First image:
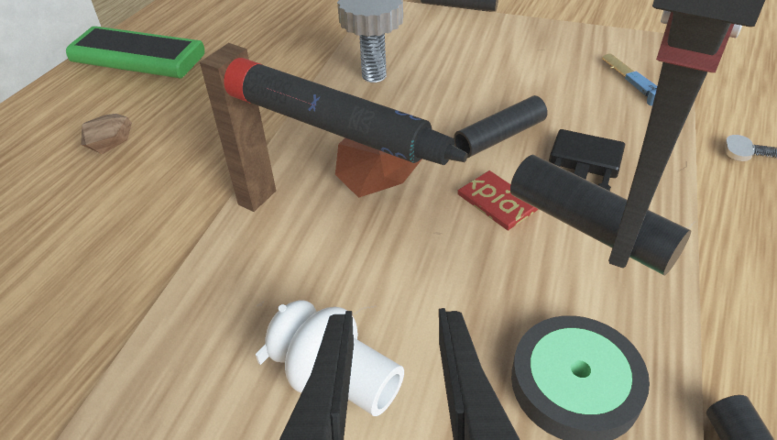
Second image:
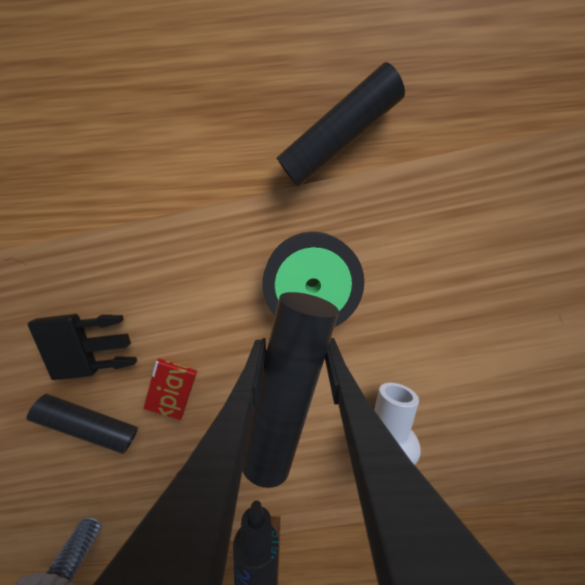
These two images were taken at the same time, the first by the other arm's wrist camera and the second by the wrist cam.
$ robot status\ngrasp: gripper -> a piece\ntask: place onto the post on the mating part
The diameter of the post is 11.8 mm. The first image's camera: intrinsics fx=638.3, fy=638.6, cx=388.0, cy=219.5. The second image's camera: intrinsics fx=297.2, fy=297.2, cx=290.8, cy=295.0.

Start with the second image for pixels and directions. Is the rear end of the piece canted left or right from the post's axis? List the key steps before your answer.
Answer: Leading end at (265, 464)
50 mm back along its center line: (304, 321)
If it were straight, that would be at (267, 316)
The difference has a component of 36.2 px right
At about 3.83 px/mm, that's 36.2 / 3.83 = 9.5 mm
Its rear end leans asin(9.5 / 50) = 11° that way, so its leading end points left
Answer: right

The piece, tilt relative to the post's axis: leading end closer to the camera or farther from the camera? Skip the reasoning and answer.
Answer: farther

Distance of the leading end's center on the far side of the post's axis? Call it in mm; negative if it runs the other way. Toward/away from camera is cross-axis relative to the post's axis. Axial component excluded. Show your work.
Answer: The second image: leading end at (265, 464), post at (256, 505)
The first image: leading end at (523, 175), post at (465, 157)
Let g be the gap along the axis, d the offset away from the second image's camera, and s the offset to the right in the second image
s ≈ 2.9 mm
In the second image it looks 10.2 mm out along the axis: 0.6 g + 0.8 d - 0.02 s = 10.2
In the first image it looks 20.4 mm out along the axis: 0.95 g + 0.23 d - 0.21 s = 20.4
Solving: g = 23.2 mm, d = -4.6 mm
Answer: -4.6

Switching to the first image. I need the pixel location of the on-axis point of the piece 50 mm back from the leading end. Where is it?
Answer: (661, 244)

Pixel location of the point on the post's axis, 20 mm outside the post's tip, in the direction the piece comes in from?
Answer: (516, 175)

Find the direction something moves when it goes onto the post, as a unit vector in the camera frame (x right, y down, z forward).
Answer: [-0.85, -0.35, 0.39]

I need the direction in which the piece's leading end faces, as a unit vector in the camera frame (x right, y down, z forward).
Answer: [-0.74, -0.46, 0.50]

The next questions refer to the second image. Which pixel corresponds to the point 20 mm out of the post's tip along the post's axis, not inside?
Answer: (256, 461)

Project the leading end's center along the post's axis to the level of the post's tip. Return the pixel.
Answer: (264, 518)

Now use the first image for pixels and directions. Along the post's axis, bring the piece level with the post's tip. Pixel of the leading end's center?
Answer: (462, 153)

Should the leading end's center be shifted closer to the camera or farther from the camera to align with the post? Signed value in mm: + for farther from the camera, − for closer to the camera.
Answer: 5.3
